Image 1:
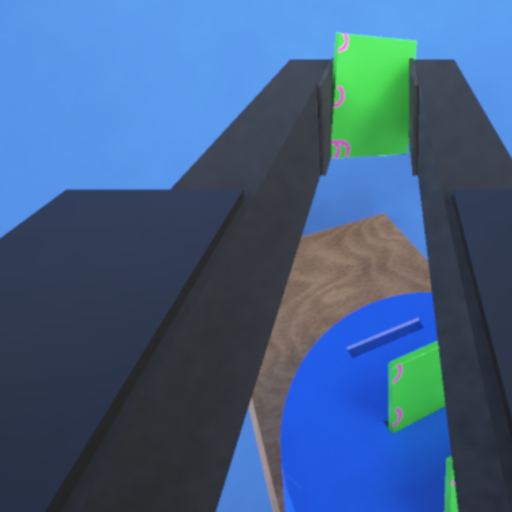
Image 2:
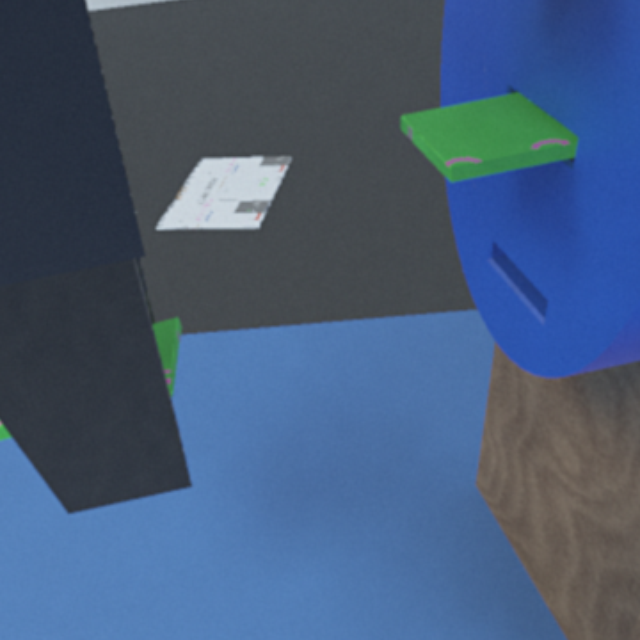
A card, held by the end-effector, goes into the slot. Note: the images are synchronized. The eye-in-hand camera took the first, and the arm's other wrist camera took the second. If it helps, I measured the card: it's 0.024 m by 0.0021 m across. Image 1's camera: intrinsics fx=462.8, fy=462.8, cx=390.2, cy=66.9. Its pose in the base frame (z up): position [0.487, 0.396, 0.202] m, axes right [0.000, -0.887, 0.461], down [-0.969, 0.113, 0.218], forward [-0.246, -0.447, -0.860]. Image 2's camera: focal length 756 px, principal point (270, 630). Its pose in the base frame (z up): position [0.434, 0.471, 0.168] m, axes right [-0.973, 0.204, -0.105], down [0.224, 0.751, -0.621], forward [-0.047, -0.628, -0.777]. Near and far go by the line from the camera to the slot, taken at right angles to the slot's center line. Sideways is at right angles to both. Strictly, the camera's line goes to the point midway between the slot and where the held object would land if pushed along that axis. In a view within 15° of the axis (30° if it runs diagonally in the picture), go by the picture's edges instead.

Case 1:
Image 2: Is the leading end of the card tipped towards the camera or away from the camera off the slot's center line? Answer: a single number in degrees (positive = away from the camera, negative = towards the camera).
-12.8

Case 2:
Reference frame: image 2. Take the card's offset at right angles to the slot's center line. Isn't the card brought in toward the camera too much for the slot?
Yes

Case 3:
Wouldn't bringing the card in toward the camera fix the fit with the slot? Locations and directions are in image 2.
No

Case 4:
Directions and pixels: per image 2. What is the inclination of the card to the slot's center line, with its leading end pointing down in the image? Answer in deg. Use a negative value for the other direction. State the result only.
-2.7

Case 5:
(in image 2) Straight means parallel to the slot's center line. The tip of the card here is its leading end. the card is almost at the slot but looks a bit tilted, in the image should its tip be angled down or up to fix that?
its tip should be angled down.

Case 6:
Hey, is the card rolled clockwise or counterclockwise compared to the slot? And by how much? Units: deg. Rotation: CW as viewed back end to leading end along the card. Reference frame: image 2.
counterclockwise, 4.2°

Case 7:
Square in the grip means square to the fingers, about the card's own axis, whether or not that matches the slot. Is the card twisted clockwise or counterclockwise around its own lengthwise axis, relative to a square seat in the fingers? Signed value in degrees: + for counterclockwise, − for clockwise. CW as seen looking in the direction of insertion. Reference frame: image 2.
32.2

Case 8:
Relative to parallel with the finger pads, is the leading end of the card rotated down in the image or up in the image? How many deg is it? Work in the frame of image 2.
Unclear from this view: somewhere between 20.0° up and 10.0° down. A closer look or another angle would help.
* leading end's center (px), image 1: (368, 155)
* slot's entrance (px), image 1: (387, 336)
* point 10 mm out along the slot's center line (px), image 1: (387, 310)
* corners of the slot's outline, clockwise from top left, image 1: (348, 348), (418, 318), (424, 326), (352, 356)
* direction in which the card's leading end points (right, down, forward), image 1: [-0.08, 1.00, 0.03]
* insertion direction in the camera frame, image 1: [0.00, 0.97, 0.25]
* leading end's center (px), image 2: (176, 354)
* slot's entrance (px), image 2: (515, 278)
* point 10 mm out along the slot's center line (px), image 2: (464, 289)
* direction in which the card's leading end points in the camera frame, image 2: [0.97, -0.19, -0.18]
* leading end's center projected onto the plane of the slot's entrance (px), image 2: (534, 278)
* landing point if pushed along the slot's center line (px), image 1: (371, 353)

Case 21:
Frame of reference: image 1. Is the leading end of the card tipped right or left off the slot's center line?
left

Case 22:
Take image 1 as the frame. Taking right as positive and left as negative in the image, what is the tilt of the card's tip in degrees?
-4.9°
